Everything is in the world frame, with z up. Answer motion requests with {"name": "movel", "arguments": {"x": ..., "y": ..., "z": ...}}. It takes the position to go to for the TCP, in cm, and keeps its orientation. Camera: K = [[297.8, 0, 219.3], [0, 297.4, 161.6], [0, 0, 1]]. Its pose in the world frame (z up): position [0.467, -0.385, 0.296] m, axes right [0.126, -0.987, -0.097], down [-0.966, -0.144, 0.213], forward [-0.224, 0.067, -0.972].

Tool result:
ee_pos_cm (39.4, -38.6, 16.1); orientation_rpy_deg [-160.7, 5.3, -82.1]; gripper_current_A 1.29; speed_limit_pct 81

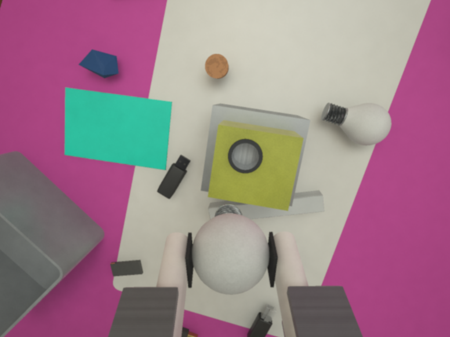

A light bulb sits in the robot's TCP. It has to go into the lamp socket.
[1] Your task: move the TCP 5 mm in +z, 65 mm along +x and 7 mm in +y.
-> {"name": "movel", "arguments": {"x": 45.9, "y": -37.9, "z": 16.6}}
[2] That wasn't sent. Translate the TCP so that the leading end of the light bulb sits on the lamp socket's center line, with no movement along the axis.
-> {"name": "movel", "arguments": {"x": 42.8, "y": -39.1, "z": 16.1}}
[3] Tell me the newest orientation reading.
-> [-160.7, 5.3, -82.1]
